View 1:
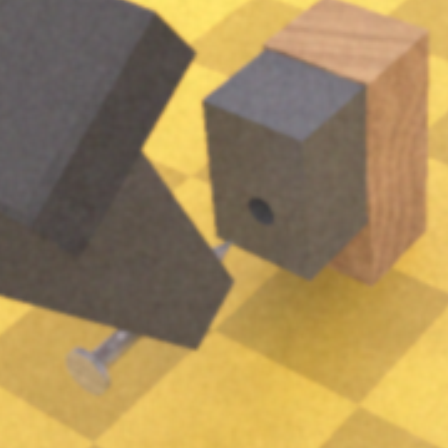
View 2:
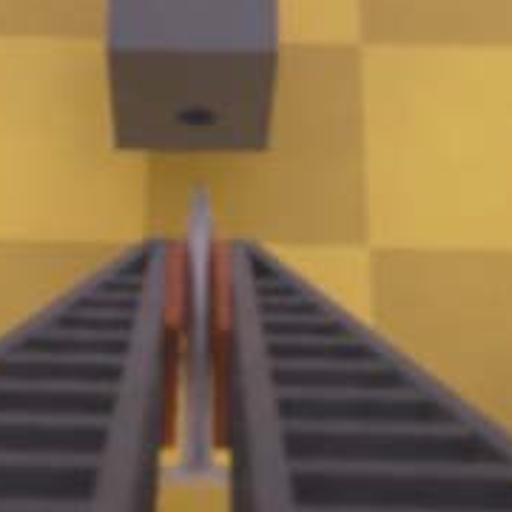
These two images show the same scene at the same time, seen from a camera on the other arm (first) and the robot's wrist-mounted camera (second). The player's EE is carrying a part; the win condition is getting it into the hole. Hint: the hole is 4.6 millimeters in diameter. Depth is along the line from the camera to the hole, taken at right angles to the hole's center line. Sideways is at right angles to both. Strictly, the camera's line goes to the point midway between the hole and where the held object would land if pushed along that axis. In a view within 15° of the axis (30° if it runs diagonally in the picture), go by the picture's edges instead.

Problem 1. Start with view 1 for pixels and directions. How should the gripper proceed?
It's lined up and straight, so guide it straight in.

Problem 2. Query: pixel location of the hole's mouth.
[261, 211]

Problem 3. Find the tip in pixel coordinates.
[231, 241]

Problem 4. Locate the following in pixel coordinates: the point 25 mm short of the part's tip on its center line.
[109, 351]

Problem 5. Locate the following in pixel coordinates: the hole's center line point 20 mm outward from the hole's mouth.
[170, 293]

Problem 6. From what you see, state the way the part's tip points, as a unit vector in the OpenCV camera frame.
[0.59, -0.52, 0.62]

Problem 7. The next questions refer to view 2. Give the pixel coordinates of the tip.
[200, 183]

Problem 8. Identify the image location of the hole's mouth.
[196, 117]

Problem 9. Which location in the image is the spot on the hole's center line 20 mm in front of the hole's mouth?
[194, 302]

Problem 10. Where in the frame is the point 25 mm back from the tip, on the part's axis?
[197, 431]

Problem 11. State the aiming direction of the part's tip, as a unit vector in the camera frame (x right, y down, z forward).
[0.01, -0.83, 0.55]

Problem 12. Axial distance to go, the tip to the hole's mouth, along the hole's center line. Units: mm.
7 mm

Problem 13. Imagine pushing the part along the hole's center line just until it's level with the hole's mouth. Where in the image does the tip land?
[200, 117]

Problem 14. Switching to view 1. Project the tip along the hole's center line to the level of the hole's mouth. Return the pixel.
[263, 212]

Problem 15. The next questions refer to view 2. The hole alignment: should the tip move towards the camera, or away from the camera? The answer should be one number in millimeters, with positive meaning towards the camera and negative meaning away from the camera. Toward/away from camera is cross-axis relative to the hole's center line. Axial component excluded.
0
